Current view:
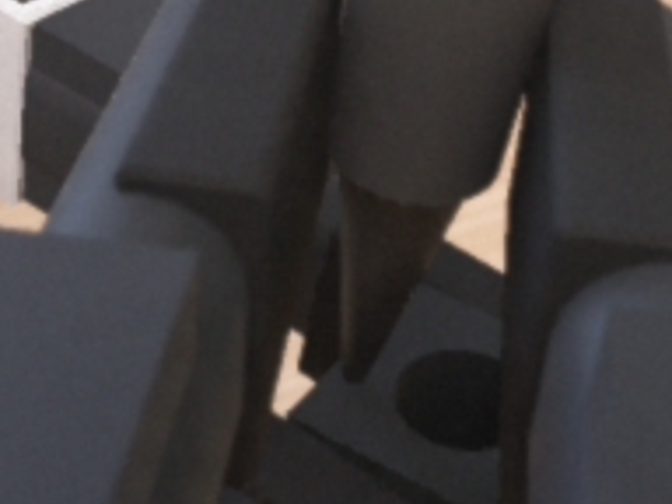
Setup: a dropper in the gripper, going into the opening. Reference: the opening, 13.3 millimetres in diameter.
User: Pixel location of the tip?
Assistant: [354, 374]
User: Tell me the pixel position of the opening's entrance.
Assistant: [463, 398]
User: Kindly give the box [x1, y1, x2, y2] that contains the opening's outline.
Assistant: [393, 349, 533, 451]
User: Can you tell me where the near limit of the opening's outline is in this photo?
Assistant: [459, 450]
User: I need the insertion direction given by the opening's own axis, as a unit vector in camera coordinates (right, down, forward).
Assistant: [-0.13, 0.82, 0.55]
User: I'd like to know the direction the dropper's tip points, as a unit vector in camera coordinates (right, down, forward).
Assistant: [-0.22, 0.75, 0.62]
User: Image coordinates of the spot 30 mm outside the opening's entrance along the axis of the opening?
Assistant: [511, 130]
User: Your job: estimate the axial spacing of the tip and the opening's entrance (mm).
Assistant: 1.0 mm
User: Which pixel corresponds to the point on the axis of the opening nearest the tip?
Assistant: [465, 390]
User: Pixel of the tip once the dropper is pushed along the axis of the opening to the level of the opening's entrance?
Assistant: [353, 382]
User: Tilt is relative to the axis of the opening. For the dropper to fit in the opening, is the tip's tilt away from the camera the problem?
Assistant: Yes
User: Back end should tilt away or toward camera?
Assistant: away
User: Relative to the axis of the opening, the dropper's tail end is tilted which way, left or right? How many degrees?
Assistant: right, 6 degrees
